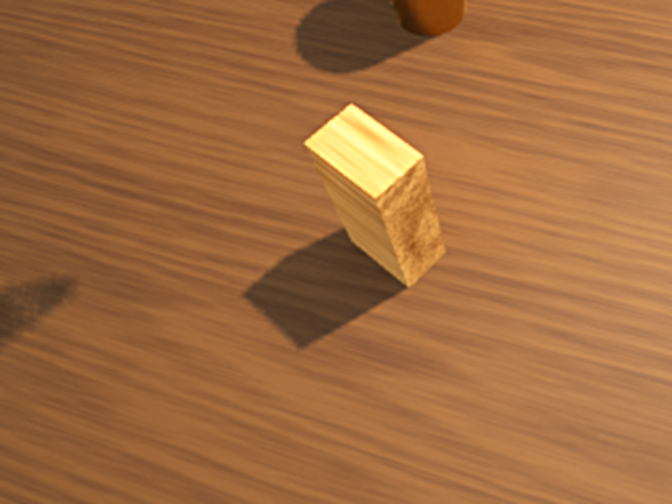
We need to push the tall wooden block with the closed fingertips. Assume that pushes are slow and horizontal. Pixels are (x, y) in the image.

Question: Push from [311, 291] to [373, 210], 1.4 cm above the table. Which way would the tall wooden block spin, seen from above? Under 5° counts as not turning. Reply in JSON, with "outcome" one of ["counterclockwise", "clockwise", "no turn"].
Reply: {"outcome": "clockwise"}
